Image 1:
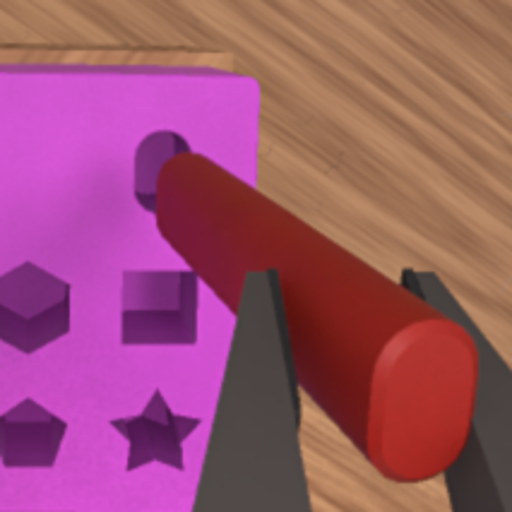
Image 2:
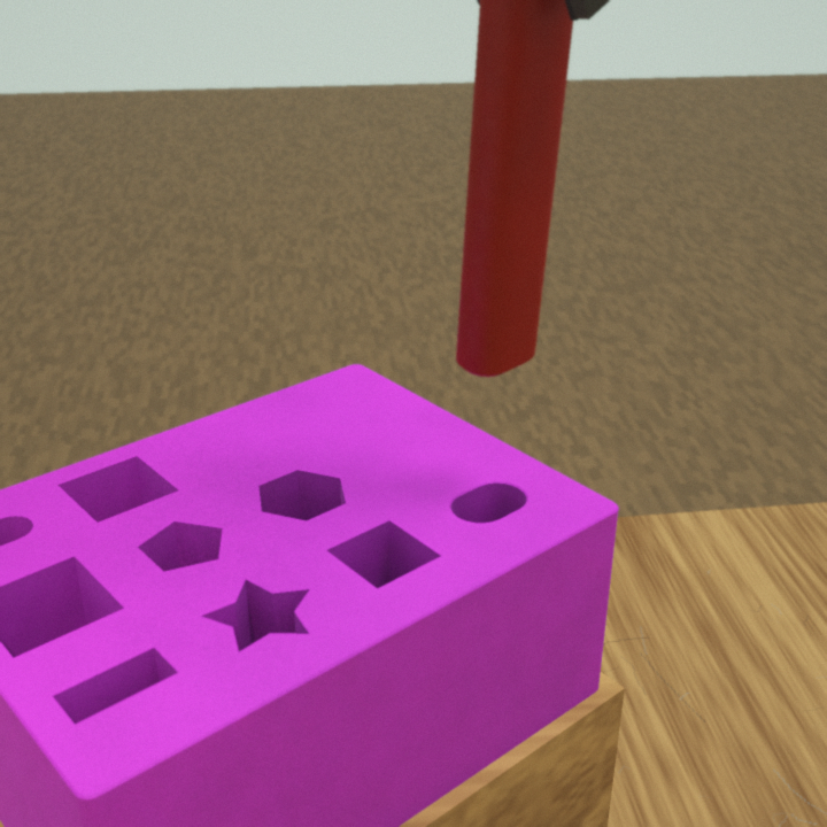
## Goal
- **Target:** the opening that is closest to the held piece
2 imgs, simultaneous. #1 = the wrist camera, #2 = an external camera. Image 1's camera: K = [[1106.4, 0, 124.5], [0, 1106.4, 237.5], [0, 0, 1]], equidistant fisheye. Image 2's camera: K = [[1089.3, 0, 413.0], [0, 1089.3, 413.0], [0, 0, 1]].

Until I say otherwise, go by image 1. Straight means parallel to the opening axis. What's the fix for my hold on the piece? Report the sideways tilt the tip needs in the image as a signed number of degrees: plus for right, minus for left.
6.0°
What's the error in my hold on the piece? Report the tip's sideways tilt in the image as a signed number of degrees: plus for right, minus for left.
-6.0°
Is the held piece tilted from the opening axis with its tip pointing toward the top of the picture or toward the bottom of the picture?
Up
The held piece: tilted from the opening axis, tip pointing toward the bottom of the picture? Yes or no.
No
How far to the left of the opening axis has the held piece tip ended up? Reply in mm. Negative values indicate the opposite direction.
-0.1
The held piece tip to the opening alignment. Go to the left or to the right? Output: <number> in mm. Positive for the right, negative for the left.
-0.1
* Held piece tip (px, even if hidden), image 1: (186, 199)
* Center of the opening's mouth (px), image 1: (163, 173)
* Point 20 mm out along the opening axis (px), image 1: (175, 186)
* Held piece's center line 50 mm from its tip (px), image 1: (269, 270)
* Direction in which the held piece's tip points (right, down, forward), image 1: [-0.19, -0.24, 0.95]
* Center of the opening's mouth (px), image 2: (489, 501)
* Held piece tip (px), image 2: (495, 359)
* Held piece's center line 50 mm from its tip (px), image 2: (516, 128)
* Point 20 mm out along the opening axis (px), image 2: (492, 423)
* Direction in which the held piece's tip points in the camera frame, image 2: [-0.03, 0.82, 0.57]
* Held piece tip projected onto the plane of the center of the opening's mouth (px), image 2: (489, 501)
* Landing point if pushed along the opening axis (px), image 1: (163, 173)
